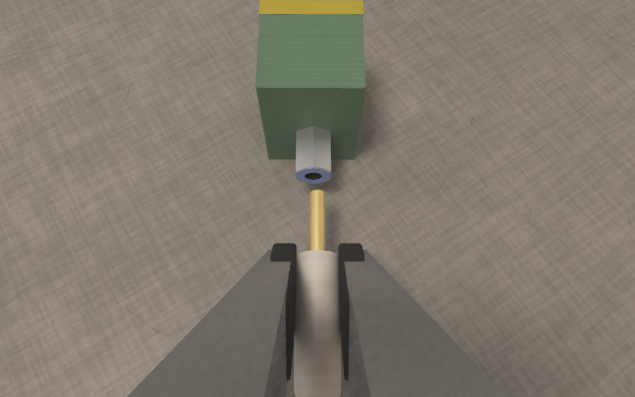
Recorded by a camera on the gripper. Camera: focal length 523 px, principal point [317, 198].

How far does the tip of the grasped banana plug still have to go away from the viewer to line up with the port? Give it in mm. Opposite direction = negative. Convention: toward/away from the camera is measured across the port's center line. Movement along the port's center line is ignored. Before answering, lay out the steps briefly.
Leading end at [317, 191], port at [313, 176]
Gap along the axis ≈ 6.2 mm
Pushed straight in, it lands at [317, 170]
Its miss has a component of 6.2 px toward the viewer
Scale that way ≈ 1.63 px/mm
Offset = 6.2 / 1.63 = 3.8 mm
Final answer: 3.8
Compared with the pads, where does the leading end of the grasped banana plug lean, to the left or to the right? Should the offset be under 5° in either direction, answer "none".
none
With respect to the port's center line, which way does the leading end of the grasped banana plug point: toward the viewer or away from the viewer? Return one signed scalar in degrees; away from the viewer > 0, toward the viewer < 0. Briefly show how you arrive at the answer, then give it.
Leading end at [317, 191]
30 mm back along its center line: [317, 304]
If it were straight, that would be at [317, 304]
The difference has a component of 0.0 px toward the viewer
At about 0.88 px/mm, that's 0.0 / 0.88 = 0.0 mm
Its rear end leans asin(0.0 / 30) = 0° that way
Final answer: 0
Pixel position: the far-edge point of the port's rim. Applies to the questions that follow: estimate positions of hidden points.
[313, 179]
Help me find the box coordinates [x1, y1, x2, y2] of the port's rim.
[304, 172, 321, 179]
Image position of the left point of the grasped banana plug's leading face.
[312, 191]
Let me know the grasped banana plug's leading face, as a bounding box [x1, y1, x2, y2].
[312, 189, 322, 193]
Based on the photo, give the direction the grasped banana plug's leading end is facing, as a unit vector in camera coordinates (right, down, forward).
[0.00, -0.92, 0.40]
